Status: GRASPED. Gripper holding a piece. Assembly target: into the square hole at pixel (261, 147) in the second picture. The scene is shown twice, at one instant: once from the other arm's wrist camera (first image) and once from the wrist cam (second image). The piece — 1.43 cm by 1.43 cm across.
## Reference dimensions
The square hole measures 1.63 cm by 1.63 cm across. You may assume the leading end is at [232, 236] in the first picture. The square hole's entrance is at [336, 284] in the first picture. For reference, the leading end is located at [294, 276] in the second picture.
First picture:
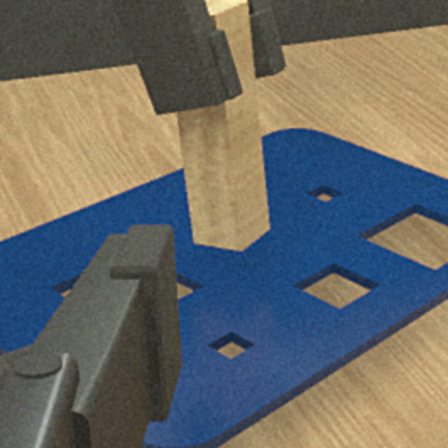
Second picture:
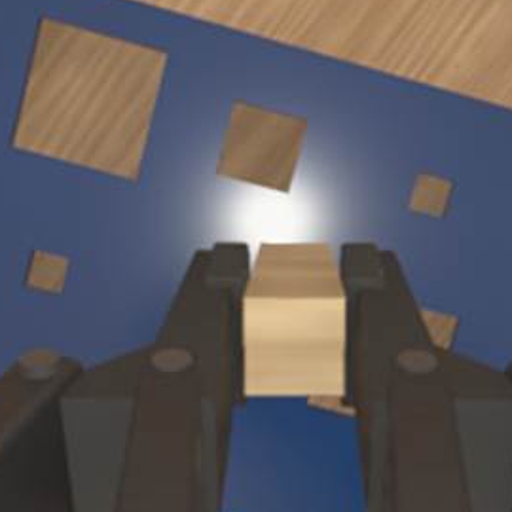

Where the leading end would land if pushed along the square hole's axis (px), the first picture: [233, 271]
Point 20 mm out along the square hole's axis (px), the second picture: [260, 138]
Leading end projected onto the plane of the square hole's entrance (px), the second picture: [293, 273]
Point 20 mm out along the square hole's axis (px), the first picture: [339, 217]
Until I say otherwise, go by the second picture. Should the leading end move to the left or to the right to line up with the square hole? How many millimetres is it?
7 mm left
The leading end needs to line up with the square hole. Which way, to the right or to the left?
Left
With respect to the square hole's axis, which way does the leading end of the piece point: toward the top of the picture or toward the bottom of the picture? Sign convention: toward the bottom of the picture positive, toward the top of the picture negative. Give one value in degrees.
-6
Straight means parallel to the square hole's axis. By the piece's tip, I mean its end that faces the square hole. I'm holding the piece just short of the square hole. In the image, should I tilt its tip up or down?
Down
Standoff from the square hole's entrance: 10 mm
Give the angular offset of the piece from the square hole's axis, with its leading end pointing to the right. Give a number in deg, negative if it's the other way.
1
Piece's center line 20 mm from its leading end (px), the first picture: [223, 164]
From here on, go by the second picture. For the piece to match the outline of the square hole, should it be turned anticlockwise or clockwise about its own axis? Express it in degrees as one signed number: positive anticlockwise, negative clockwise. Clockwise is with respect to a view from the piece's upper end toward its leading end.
-15
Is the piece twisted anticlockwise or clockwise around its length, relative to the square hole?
Anticlockwise
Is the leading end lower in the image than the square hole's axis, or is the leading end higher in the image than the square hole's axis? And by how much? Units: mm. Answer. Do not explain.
27 mm lower
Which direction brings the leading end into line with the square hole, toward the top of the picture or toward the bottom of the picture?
Up
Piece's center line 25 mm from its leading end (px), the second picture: [294, 300]
